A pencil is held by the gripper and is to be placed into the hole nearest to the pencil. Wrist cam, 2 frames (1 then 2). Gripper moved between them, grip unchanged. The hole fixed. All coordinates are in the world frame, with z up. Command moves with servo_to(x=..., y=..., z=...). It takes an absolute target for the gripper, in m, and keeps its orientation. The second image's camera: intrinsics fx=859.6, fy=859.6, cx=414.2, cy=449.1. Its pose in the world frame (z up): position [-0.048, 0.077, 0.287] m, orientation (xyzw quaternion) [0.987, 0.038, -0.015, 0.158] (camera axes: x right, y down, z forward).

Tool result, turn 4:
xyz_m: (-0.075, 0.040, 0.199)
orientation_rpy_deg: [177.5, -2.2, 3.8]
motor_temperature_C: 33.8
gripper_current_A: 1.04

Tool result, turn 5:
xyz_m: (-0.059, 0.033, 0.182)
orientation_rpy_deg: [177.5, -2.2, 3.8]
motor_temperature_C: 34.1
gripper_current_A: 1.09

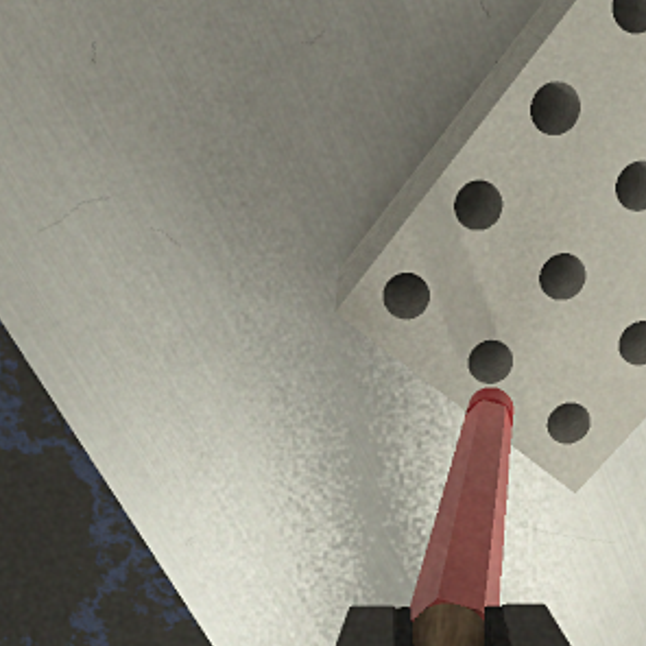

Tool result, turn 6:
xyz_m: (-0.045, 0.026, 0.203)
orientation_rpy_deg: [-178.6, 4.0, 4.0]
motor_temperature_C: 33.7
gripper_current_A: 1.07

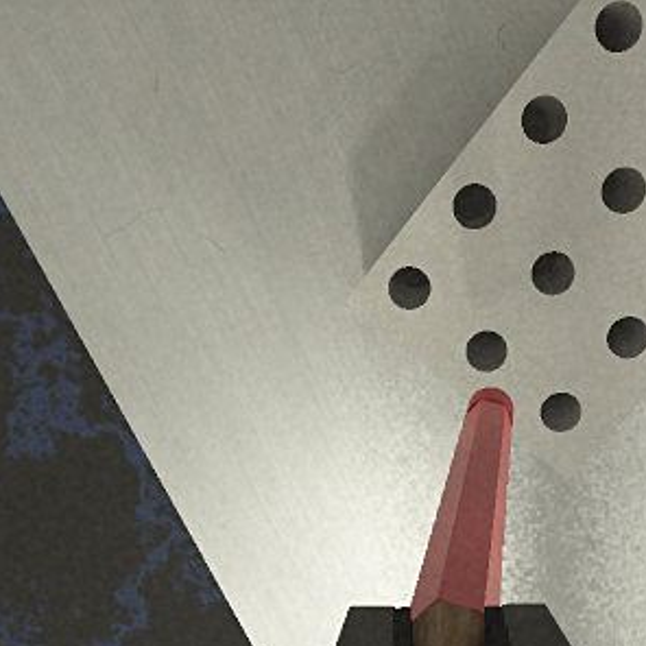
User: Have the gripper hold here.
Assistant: servo_to(x=-0.045, y=0.026, z=0.203)
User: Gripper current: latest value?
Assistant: 1.07 A
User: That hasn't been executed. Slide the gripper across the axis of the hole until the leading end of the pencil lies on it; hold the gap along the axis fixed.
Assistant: servo_to(x=-0.045, y=0.032, z=0.203)
